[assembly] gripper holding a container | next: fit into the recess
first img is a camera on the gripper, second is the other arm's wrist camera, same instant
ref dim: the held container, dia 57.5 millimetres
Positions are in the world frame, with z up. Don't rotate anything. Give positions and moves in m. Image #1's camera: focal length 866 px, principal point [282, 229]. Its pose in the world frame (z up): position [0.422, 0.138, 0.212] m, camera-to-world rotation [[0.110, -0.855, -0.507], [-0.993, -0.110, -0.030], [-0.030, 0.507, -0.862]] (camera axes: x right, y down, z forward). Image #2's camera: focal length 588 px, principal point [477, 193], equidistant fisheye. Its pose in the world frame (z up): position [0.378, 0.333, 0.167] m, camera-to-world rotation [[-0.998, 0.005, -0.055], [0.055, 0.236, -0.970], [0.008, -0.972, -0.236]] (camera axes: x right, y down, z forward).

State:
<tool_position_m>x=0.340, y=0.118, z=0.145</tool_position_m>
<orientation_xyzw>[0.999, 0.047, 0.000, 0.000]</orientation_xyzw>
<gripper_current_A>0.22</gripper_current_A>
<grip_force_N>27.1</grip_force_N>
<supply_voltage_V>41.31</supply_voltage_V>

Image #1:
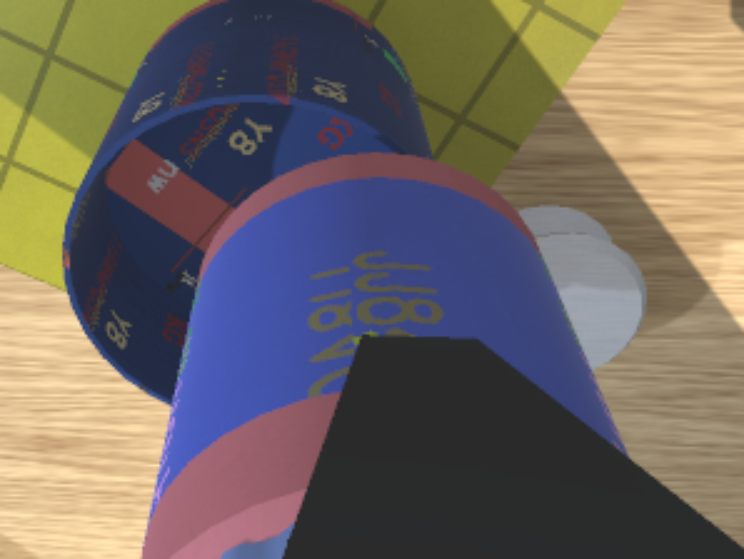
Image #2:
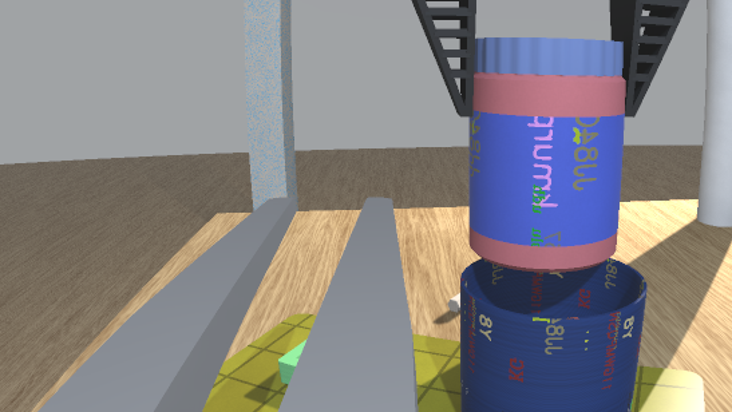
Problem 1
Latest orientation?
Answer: [0.999, 0.047, 0.000, 0.000]
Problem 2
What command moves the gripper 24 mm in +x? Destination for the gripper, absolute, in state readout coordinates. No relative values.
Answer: x=0.364, y=0.118, z=0.145
